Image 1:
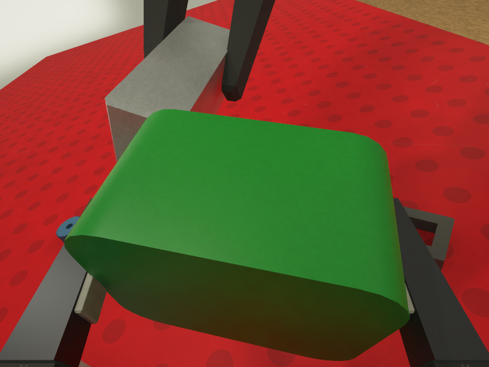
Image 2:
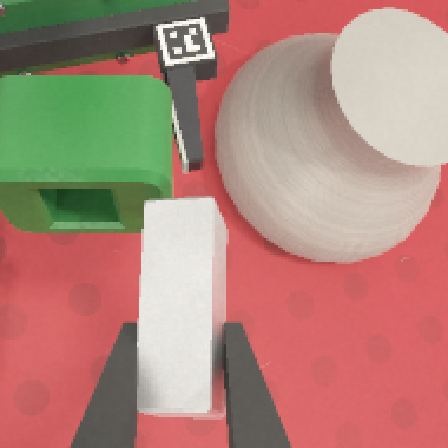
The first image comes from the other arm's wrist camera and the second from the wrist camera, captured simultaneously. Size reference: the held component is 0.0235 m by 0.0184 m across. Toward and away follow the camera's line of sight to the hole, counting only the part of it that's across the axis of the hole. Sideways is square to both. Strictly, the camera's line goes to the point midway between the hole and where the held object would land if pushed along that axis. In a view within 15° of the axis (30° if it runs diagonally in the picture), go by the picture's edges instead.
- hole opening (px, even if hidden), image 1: (261, 184)
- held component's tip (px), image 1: (144, 149)
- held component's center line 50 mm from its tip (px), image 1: (206, 60)
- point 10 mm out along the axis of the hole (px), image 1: (268, 155)
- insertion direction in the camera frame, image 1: [-0.21, 0.75, -0.63]
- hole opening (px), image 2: (79, 210)
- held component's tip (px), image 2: (188, 212)
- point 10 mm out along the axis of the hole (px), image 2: (77, 243)
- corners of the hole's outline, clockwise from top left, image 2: (35, 191), (109, 191), (119, 226), (53, 226)
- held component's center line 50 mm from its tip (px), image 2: (182, 397)
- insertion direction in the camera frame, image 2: [0.00, -0.93, 0.36]
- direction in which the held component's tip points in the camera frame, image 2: [0.03, -0.95, 0.33]
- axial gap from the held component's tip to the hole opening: 2.1 mm
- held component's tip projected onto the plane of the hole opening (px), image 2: (188, 205)
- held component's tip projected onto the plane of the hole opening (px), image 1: (140, 155)

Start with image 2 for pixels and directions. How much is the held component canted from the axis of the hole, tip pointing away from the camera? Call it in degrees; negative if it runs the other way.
-2

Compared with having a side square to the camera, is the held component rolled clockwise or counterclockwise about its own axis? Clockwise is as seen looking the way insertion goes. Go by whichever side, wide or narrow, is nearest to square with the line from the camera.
counterclockwise

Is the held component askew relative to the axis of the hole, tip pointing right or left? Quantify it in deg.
right, 1°

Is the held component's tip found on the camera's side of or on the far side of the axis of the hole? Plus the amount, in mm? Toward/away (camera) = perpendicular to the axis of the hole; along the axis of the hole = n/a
camera's side, 6.4 mm

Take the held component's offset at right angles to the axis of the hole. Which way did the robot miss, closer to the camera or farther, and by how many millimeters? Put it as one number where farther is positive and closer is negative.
-6.4 mm

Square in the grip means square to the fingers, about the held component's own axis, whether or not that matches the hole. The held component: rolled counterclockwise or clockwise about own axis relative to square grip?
counterclockwise

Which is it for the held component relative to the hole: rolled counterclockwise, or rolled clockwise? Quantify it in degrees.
counterclockwise, 12°

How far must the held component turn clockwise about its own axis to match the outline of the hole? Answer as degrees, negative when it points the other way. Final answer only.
12

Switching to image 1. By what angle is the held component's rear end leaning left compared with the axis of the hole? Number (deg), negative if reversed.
-2

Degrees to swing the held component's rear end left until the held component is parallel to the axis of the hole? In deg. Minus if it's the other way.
2
